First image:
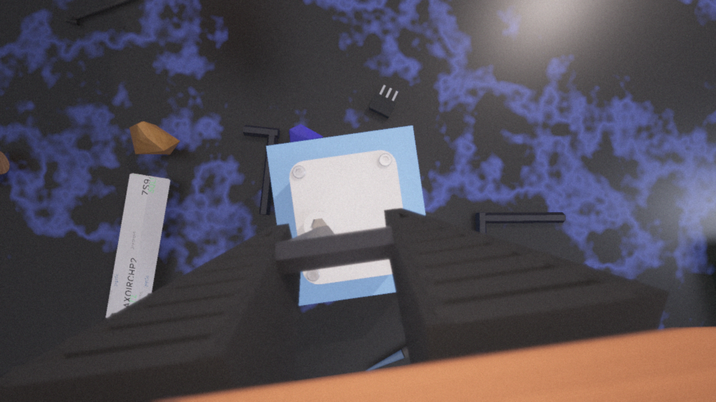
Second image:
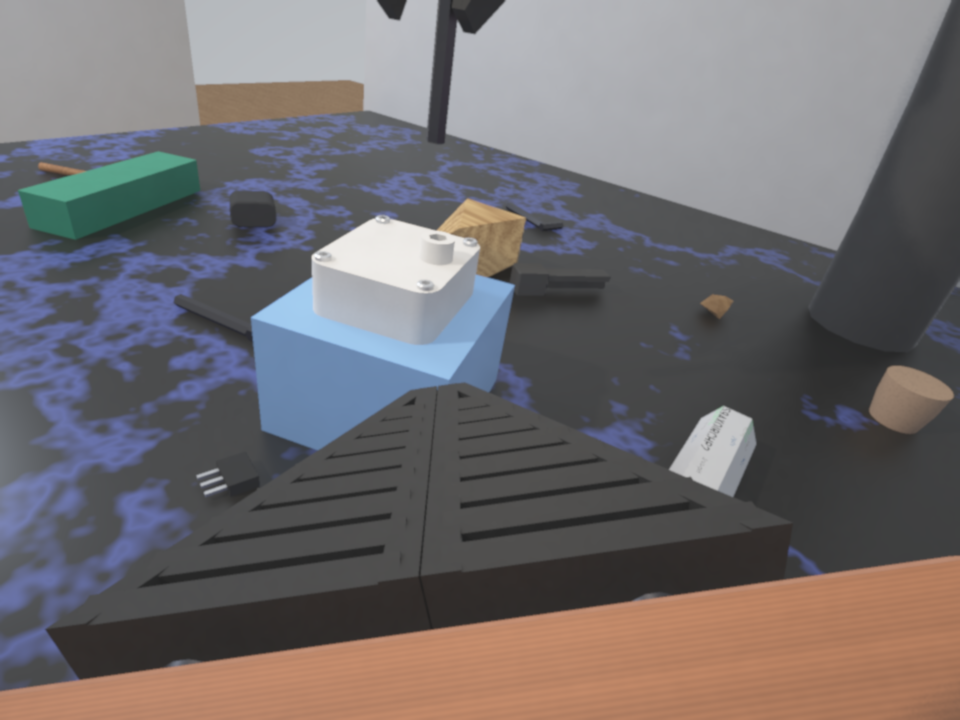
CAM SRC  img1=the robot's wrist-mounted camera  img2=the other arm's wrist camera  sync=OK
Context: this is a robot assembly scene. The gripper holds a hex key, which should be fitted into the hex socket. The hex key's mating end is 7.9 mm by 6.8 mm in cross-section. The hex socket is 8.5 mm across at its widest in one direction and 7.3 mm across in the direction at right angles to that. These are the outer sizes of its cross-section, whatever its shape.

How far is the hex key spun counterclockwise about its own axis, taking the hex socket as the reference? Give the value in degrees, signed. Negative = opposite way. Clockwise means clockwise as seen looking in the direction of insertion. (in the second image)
0
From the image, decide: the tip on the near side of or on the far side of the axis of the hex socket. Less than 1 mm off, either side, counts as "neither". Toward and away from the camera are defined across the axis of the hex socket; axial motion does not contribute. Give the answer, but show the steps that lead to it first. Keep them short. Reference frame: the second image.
Tip at (435, 142), hex socket at (438, 237)
Gap along the axis ≈ 36.7 mm
Pushed straight in, it lands at (426, 232)
Its miss has a component of 3.8 px to the far side
Scale that way ≈ 0.87 px/mm
Offset = 3.8 / 0.87 = 4.4 mm
Answer: far side
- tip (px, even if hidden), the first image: (324, 234)
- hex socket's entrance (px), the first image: (318, 226)
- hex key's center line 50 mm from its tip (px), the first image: (304, 249)
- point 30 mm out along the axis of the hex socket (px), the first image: (310, 229)
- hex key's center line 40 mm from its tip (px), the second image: (446, 23)
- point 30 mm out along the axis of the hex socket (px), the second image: (446, 164)
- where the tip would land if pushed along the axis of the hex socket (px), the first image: (332, 229)
